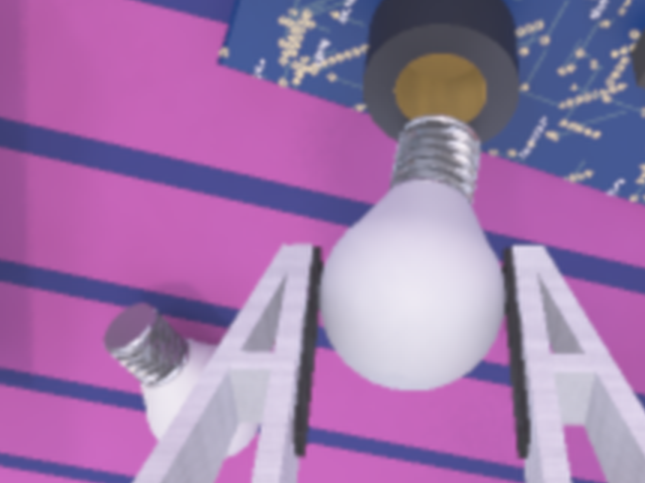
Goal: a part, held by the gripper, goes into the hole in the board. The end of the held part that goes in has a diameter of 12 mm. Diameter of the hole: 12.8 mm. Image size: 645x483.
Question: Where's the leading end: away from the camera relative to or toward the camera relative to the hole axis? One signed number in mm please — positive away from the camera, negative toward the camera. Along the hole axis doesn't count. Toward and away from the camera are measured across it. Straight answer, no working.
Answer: 7
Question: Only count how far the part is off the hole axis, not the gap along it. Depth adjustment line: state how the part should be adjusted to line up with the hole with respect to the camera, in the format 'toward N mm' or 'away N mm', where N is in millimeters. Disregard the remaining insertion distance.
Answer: toward 7 mm
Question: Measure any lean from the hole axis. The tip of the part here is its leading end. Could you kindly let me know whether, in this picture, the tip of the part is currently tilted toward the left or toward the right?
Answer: The tip is tilted toward the right.
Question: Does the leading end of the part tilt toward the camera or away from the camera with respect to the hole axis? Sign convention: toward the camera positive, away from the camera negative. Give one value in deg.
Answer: 11.3
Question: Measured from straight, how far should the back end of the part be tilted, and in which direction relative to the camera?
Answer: 11.3°, toward the camera
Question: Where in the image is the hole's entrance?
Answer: (440, 92)
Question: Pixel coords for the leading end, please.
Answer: (440, 140)
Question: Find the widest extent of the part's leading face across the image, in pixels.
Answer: 80 px
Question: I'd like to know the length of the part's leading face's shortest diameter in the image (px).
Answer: 51 px
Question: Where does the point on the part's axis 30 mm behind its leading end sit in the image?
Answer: (407, 321)
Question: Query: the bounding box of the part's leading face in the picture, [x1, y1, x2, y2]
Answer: [401, 113, 480, 165]
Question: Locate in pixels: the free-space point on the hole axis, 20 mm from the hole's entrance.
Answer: (438, 188)
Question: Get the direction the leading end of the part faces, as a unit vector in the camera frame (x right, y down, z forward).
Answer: [0.16, -0.84, 0.52]
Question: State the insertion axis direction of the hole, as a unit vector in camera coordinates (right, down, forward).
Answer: [0.04, -0.73, 0.68]
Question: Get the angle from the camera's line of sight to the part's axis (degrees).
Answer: 50.8°
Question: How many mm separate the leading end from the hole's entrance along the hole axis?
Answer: 2 mm
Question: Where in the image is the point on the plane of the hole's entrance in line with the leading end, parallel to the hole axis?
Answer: (441, 130)
